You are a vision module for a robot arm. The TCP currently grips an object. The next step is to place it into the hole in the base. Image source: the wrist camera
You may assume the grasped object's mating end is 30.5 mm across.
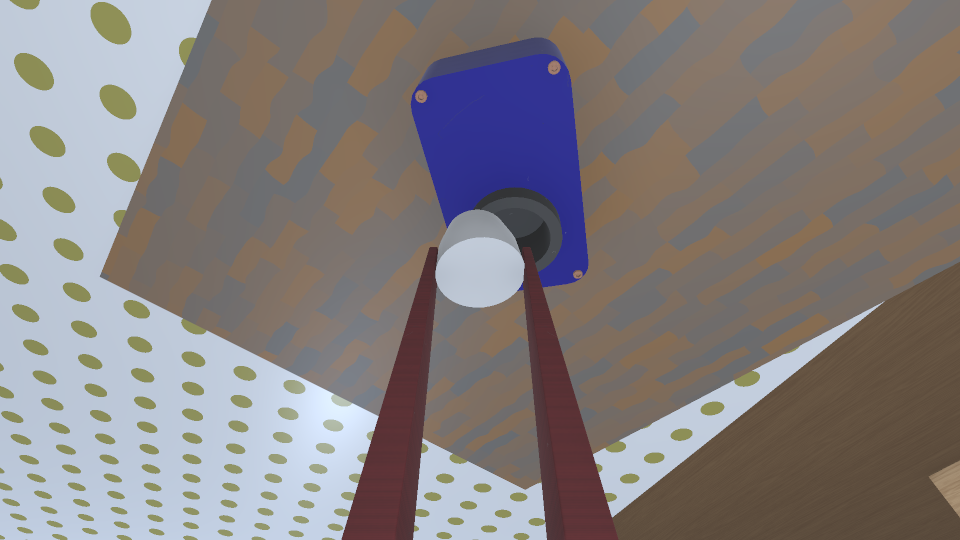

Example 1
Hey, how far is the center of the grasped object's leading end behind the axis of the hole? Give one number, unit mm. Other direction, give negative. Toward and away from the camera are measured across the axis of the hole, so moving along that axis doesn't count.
-8.7
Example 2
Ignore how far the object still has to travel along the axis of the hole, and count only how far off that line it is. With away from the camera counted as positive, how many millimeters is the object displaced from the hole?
-8.7 mm
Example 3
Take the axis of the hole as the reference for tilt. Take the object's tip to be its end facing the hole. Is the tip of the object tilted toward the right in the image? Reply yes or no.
no
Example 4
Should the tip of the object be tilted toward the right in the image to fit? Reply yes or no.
yes
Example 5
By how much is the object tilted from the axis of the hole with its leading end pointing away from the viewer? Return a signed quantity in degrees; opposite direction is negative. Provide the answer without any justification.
-2
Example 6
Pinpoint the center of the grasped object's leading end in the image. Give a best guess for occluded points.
(476, 234)
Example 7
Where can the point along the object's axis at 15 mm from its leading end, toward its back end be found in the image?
(478, 257)
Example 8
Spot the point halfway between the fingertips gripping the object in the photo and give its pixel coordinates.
(480, 254)
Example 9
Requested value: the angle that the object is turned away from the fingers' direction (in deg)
4
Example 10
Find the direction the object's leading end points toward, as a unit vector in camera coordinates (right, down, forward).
[-0.07, -0.62, 0.78]
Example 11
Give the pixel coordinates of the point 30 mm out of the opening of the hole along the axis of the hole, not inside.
(515, 282)
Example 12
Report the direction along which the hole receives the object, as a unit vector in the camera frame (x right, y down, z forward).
[0.05, -0.60, 0.80]
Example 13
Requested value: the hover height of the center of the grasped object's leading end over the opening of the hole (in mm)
10.9
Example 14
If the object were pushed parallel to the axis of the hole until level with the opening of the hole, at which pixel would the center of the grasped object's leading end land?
(477, 221)
